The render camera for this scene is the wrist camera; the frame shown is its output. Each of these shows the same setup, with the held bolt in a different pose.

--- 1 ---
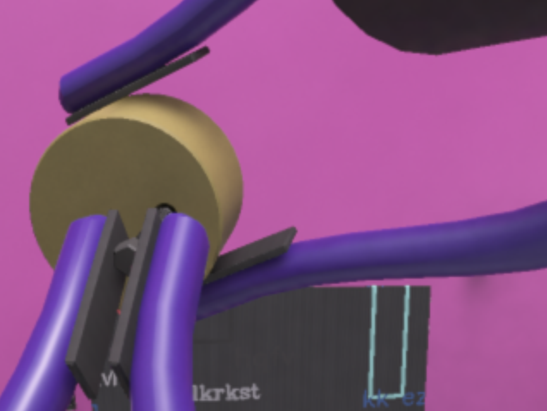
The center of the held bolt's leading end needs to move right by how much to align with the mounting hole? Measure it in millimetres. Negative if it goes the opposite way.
0
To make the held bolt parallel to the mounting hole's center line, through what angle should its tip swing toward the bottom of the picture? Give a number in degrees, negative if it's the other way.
0.0

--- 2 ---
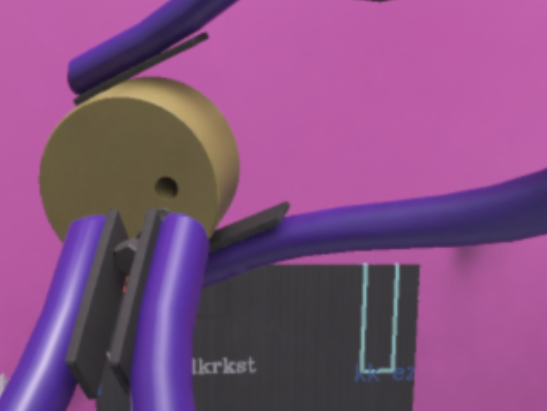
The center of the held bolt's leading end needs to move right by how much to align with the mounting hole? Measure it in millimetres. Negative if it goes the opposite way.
-3
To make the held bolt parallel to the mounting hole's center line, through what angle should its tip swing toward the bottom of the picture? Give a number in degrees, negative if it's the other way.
-0.3

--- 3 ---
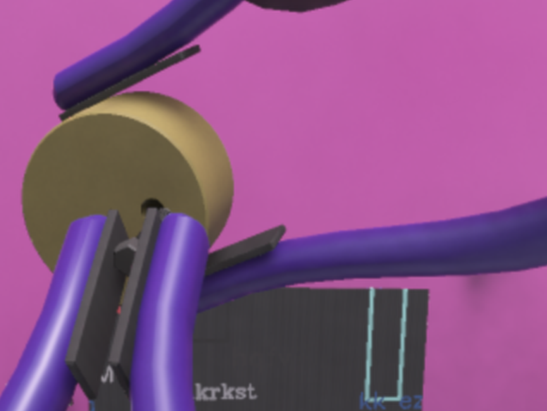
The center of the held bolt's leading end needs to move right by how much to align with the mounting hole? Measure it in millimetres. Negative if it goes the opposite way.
-3
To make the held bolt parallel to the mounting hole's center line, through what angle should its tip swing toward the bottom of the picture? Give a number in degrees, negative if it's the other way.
0.9

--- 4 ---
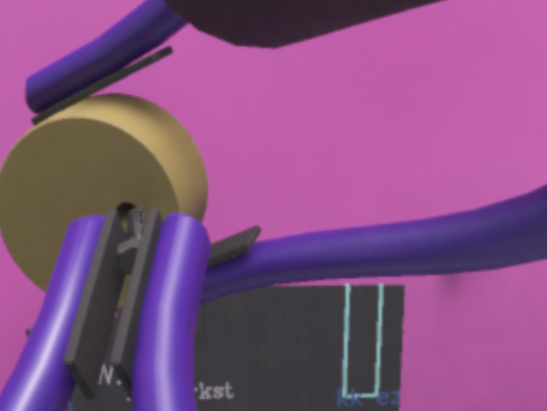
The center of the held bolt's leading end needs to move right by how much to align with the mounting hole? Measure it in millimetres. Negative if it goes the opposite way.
-2
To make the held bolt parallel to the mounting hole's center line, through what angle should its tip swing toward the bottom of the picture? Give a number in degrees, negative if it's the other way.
1.2

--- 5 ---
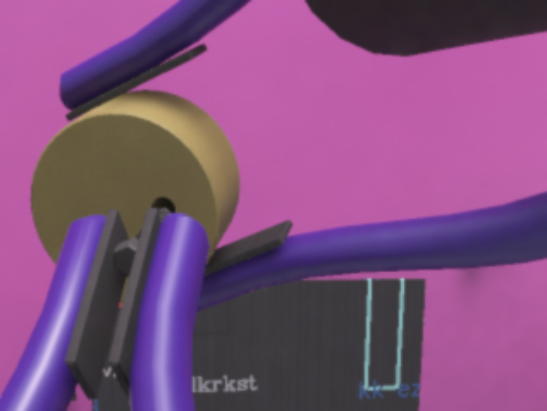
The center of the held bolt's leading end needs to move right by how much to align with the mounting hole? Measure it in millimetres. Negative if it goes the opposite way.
-1
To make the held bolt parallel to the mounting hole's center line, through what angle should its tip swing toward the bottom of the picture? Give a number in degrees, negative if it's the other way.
-0.3

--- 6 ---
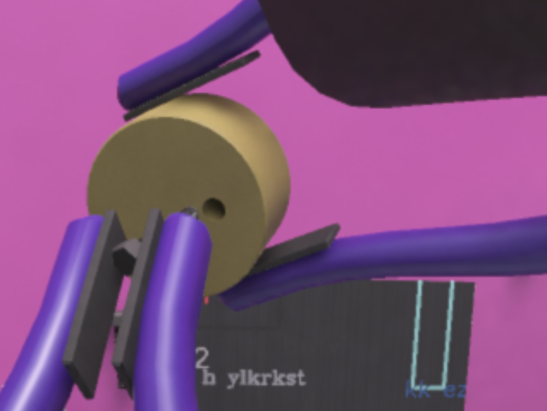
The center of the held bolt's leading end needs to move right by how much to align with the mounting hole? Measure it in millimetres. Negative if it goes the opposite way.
0
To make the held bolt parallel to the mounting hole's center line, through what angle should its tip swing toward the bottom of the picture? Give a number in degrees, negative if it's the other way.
1.4

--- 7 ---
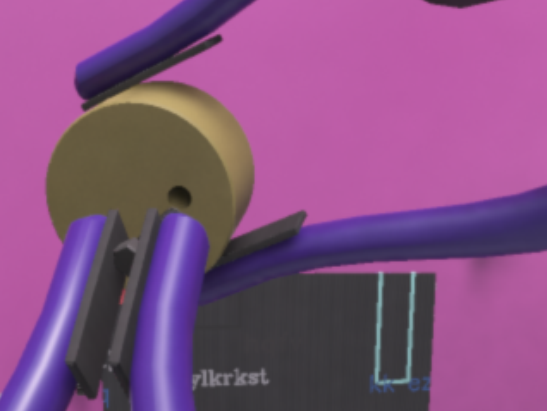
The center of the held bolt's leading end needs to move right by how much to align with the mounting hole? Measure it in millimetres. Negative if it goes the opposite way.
0
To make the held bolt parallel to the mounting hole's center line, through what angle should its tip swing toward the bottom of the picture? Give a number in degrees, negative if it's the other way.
0.6

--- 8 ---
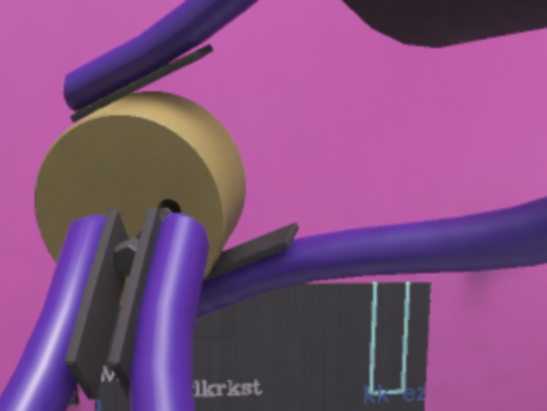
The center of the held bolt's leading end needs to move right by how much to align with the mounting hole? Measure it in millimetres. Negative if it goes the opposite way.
0
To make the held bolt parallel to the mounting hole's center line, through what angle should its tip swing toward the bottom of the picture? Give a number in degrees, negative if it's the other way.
0.0
